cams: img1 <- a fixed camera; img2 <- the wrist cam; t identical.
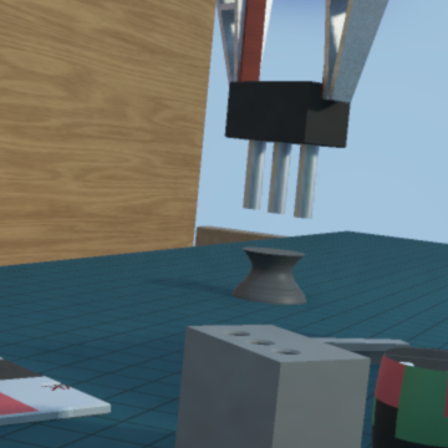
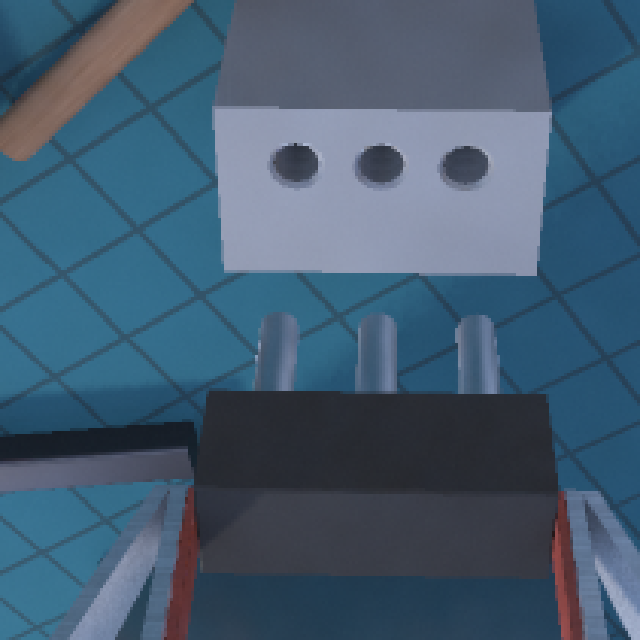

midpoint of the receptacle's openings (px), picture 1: (260, 342)
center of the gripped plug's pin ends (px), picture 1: (276, 213)
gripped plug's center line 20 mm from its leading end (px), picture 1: (283, 136)
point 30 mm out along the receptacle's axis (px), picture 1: (271, 229)
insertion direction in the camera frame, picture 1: [-0.11, 0.99, 0.10]
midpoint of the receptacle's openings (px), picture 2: (381, 166)
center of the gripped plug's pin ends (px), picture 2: (377, 328)
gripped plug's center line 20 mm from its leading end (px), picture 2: (376, 443)
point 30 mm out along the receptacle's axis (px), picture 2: (378, 300)
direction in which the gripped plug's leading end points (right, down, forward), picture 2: [0.02, -0.60, 0.80]
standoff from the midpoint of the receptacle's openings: 34.5 mm
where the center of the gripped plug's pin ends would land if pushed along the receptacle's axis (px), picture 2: (381, 171)
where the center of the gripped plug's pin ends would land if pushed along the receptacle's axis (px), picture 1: (263, 341)

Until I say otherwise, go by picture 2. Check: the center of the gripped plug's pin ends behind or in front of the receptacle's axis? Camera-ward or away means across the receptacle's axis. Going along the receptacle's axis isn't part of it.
behind

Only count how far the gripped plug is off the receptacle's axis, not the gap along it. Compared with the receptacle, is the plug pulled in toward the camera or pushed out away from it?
Pushed out

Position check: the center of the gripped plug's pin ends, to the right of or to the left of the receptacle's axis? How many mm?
0.0 mm

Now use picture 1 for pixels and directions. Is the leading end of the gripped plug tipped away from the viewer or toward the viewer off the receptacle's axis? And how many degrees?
0°
